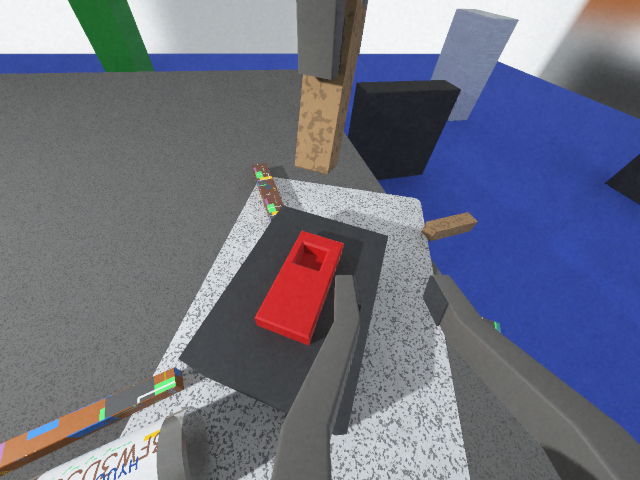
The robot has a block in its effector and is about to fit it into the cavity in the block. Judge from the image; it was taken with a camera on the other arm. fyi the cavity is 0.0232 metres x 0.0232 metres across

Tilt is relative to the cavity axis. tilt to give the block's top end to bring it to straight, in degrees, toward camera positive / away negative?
+16°
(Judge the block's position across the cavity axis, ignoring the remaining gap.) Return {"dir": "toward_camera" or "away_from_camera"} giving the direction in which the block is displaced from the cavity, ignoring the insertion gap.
{"dir": "away_from_camera"}
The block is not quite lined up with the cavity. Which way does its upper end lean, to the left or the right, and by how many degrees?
To the right, 5°
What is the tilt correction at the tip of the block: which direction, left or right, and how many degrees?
Right, 5°
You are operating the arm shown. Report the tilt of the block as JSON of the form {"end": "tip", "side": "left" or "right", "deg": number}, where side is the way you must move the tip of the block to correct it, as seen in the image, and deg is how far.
{"end": "tip", "side": "right", "deg": 5}
